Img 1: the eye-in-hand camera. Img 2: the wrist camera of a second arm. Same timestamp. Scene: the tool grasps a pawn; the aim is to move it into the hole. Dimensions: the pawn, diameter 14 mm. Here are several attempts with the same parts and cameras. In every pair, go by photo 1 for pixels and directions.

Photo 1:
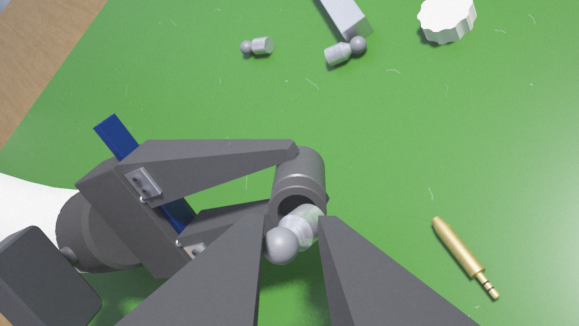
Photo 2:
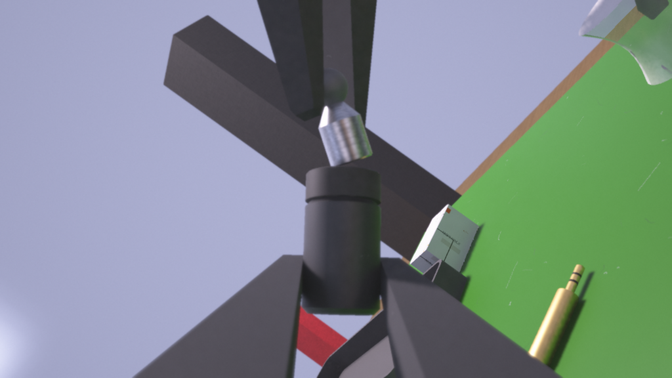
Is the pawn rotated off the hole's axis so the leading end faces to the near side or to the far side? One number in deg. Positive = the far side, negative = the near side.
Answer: 10
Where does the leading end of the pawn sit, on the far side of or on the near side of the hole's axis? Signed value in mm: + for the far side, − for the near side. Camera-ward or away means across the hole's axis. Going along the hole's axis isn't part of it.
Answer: 0.2
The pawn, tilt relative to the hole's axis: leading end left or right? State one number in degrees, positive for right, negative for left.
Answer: 24
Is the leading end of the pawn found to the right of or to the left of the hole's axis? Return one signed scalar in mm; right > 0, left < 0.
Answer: 5.1
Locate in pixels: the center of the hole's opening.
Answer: [297, 212]

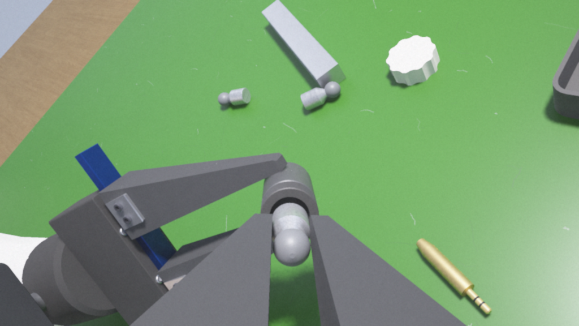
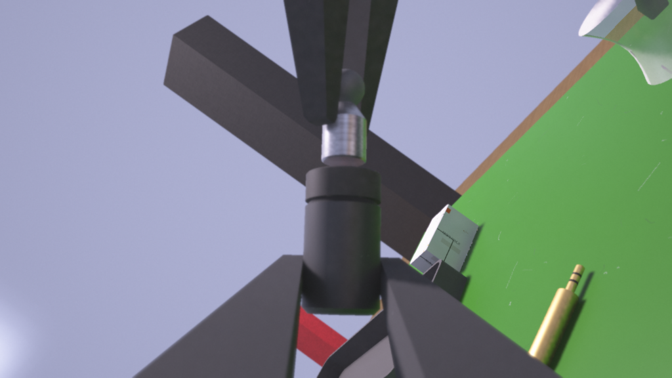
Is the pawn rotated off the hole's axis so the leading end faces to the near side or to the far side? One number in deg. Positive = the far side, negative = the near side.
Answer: 0
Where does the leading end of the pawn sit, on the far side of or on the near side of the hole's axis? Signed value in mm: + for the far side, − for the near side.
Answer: 0.0
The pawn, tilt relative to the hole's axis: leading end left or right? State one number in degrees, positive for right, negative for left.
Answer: 0
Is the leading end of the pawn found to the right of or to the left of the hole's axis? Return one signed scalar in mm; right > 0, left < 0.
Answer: 0.0
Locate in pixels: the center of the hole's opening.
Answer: [289, 215]

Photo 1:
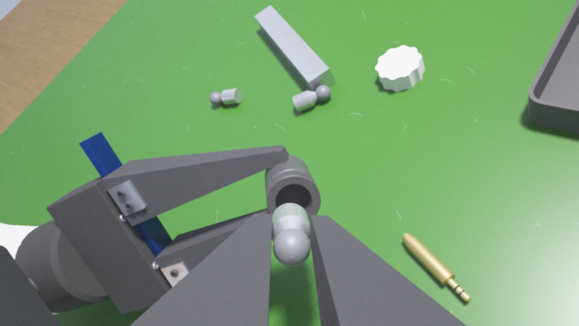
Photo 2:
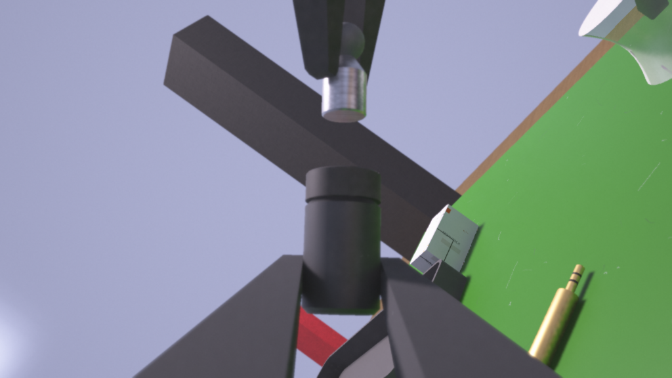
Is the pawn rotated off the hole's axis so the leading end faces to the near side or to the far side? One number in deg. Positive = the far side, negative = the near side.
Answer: 0
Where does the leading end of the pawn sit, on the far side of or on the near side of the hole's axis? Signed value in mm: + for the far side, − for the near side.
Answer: 0.5
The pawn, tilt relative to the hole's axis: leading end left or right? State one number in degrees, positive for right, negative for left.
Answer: 3
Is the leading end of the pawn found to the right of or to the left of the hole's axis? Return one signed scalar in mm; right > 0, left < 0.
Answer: -3.2
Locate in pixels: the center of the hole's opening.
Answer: [293, 201]

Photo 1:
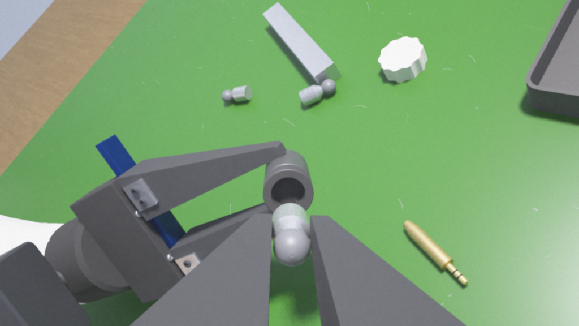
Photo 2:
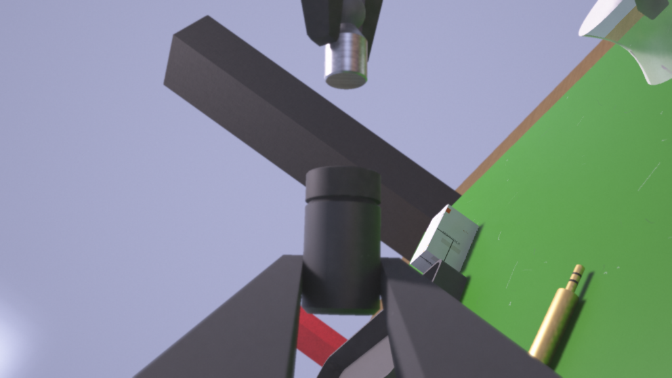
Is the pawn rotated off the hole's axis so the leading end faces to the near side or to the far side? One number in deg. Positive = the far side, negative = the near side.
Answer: 0
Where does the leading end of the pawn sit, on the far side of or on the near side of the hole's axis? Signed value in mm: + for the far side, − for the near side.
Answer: 0.1
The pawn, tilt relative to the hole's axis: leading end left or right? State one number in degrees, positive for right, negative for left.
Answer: 0
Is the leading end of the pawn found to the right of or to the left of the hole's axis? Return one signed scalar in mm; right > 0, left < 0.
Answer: 0.0
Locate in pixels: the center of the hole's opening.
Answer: [288, 194]

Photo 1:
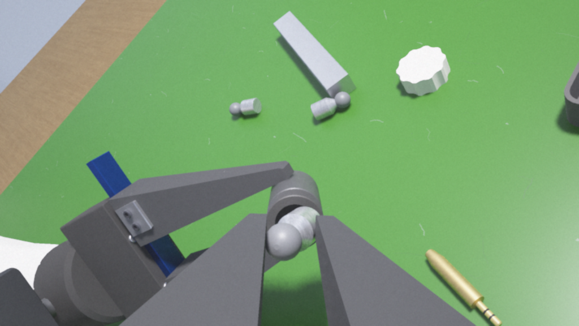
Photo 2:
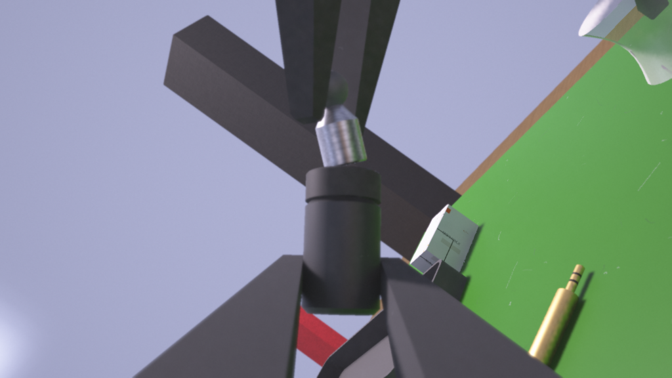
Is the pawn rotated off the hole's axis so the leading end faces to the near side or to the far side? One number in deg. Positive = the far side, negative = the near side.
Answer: 7
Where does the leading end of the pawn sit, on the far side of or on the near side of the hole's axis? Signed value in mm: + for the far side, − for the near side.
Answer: -1.2
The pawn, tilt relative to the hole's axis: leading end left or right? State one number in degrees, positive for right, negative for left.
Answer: 19
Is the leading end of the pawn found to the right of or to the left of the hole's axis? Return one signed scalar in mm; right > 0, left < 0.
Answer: 4.2
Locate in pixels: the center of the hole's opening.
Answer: [294, 223]

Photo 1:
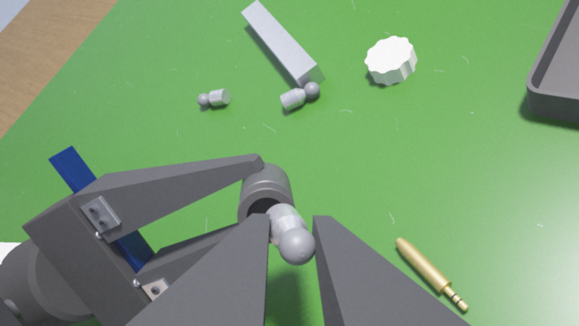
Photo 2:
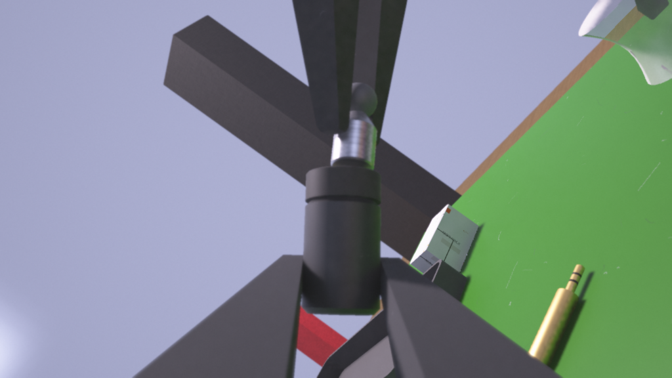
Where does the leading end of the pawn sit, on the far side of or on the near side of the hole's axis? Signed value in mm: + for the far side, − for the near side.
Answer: 0.5
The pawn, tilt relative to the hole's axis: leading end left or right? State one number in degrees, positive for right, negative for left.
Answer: -10
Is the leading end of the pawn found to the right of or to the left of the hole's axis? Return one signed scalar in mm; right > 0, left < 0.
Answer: 5.4
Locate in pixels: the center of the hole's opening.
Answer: [266, 216]
